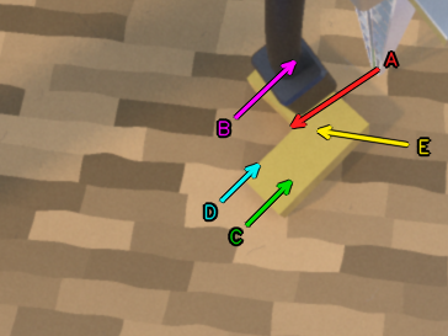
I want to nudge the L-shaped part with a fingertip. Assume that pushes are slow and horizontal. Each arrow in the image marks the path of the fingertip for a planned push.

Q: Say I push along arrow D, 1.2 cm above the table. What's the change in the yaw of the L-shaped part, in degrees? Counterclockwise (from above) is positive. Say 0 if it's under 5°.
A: 0
